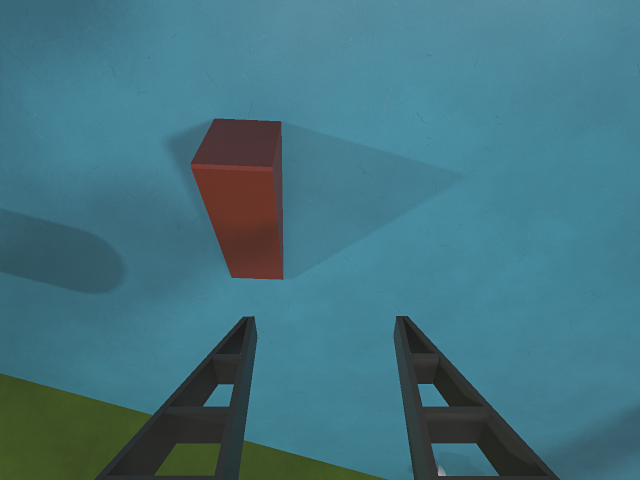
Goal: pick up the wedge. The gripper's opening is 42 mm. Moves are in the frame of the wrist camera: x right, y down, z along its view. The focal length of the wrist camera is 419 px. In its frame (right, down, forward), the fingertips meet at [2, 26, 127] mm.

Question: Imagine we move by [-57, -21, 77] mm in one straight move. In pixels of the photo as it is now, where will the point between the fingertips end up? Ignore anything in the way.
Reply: [205, 250]

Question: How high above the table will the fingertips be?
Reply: 36 mm

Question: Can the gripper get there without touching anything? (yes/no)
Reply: yes
